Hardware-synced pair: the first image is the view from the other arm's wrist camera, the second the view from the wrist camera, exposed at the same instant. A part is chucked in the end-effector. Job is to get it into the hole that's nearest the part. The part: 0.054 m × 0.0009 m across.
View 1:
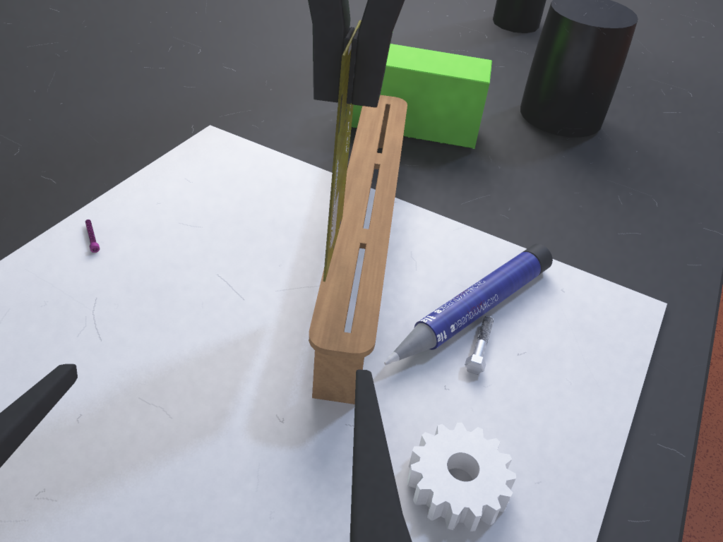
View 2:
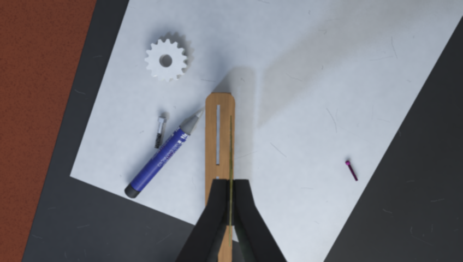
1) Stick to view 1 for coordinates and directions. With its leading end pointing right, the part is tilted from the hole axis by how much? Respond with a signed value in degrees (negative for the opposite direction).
-0.5

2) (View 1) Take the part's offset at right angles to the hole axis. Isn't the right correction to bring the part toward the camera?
Yes

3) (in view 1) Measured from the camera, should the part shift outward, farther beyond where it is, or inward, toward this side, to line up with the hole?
Inward

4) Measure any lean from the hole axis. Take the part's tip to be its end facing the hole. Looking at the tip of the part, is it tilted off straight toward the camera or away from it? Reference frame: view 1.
Toward

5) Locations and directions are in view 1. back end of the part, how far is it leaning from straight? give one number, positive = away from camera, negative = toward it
+9.9°

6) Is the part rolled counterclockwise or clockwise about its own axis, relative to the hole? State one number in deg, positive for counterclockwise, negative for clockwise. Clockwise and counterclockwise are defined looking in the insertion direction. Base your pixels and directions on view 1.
0.0
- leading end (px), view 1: (333, 247)
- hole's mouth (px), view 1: (355, 284)
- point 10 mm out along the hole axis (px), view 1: (357, 267)
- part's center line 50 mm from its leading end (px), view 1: (343, 133)
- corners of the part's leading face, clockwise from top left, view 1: (340, 219), (342, 219), (325, 280), (323, 279)
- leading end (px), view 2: (230, 145)
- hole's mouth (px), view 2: (217, 135)
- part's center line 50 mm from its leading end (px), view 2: (230, 176)
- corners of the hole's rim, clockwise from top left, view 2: (216, 105), (219, 105), (219, 165), (216, 165)
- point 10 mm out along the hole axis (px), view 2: (217, 138)
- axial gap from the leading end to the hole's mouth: 15.2 mm
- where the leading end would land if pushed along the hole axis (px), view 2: (230, 140)
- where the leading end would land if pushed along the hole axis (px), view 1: (331, 274)

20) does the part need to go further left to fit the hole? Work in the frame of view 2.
yes

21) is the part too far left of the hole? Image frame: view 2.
no
